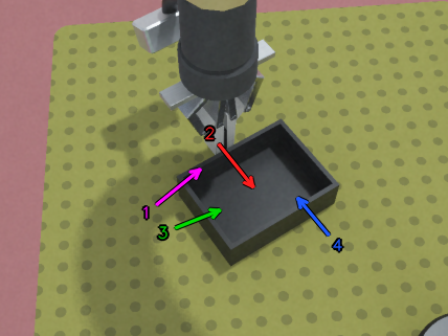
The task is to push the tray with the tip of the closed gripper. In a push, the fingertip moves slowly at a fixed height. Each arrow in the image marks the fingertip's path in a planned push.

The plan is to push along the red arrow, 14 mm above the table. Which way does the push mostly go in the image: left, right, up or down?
down

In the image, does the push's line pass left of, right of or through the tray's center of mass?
Through it

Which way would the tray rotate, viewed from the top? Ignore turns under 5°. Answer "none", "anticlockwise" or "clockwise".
none
